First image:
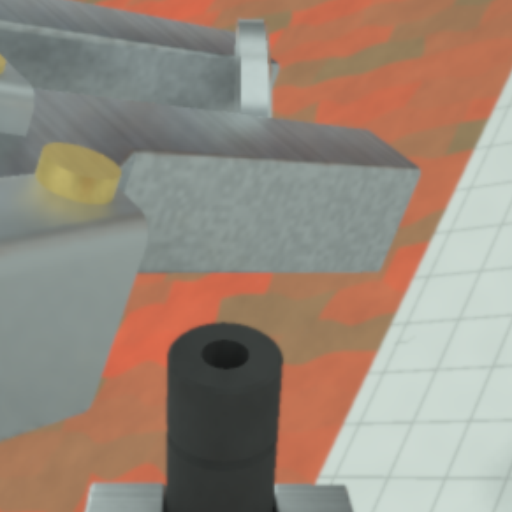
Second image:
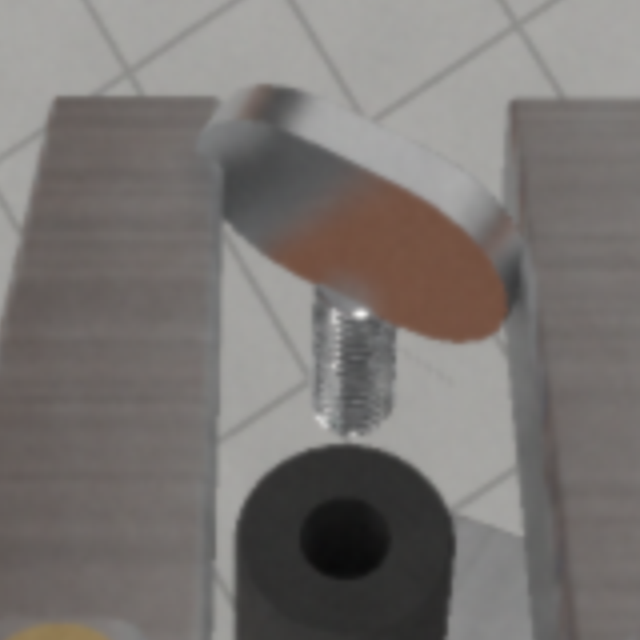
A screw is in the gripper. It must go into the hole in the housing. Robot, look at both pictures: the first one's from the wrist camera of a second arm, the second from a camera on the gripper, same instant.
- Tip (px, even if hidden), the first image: [244, 258]
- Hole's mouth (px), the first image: [225, 354]
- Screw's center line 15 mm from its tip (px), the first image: [251, 106]
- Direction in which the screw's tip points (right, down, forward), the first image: [-0.04, 0.78, 0.62]
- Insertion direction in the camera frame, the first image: [-0.04, 0.78, 0.62]
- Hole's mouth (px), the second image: [345, 538]
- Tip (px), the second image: [352, 401]
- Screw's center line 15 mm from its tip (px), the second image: [361, 221]
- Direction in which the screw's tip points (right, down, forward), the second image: [-0.05, 0.66, 0.75]
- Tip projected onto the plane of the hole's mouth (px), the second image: [346, 508]
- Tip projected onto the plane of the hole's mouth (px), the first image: [240, 349]

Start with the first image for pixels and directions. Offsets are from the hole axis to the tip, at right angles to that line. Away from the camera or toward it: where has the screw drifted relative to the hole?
Away from it

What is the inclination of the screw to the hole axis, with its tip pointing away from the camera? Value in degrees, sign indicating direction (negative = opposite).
0

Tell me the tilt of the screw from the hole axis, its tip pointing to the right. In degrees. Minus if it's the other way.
0

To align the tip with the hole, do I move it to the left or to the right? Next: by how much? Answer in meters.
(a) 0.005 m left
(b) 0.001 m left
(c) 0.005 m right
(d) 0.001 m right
b

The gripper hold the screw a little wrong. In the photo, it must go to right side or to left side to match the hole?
Left side
